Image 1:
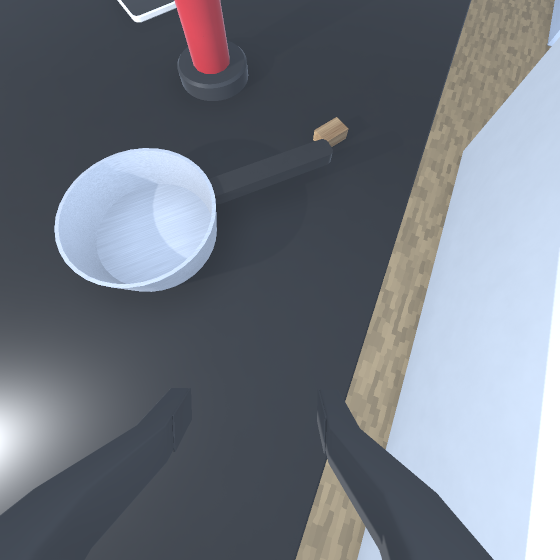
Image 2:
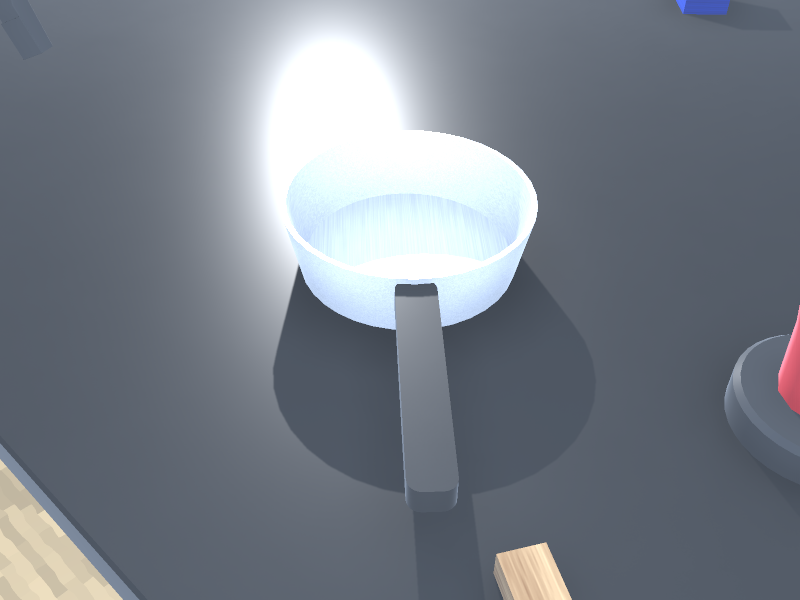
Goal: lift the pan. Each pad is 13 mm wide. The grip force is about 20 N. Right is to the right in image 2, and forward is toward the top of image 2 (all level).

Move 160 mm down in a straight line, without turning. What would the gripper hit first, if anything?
The table
